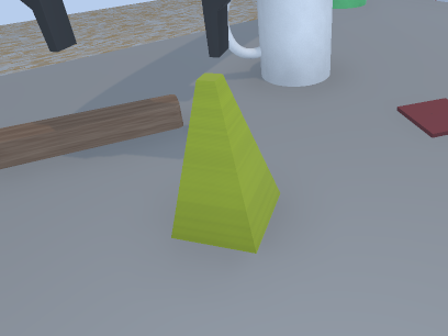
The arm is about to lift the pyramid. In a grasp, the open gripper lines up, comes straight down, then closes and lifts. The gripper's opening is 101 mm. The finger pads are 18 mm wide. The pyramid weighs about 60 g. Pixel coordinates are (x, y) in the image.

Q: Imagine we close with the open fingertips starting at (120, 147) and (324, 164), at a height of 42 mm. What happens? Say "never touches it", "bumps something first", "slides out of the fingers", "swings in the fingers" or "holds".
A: holds
